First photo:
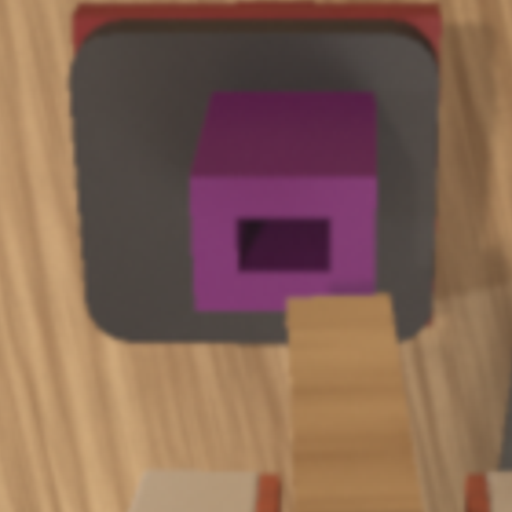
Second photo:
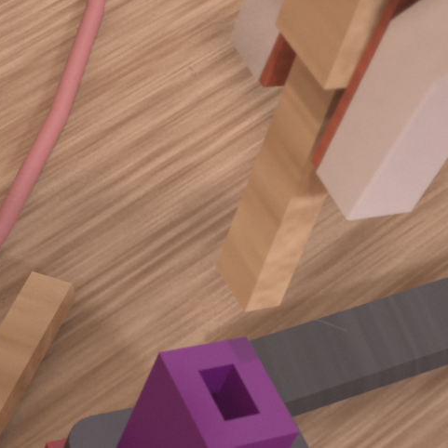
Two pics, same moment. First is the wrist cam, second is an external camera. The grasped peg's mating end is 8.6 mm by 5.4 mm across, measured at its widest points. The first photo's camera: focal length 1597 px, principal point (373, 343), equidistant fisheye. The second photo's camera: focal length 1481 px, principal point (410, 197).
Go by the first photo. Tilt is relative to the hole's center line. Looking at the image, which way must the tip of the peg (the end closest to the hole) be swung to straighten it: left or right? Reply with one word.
right

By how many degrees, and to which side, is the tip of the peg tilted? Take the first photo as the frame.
4° to the left

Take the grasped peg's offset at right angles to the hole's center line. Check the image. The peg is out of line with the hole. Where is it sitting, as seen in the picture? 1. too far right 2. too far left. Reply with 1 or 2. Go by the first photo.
1

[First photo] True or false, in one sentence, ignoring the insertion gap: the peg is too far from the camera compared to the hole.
False, it is not too far from the camera.

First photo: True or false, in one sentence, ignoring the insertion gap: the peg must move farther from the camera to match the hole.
True, it must move farther from the camera.

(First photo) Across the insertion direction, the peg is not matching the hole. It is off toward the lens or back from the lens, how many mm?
Toward the lens, 0.8 mm.
